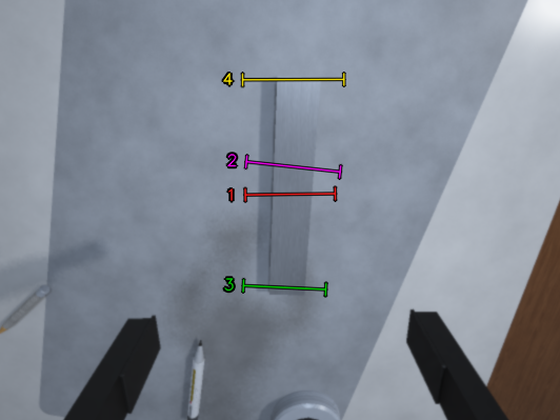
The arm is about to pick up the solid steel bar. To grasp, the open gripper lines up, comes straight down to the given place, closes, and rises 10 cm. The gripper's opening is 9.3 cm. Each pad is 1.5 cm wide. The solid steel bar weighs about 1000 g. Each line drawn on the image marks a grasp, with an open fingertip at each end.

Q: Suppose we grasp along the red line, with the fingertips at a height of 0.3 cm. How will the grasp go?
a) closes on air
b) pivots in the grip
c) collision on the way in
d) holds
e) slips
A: d
